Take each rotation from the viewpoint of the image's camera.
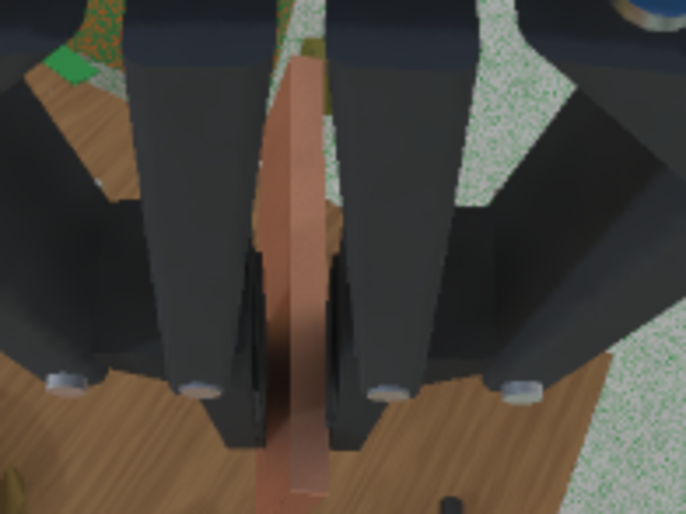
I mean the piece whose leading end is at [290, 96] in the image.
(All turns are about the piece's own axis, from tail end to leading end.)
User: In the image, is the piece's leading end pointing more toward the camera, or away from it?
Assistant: Away
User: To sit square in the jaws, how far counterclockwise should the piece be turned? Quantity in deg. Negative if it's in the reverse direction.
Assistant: +13
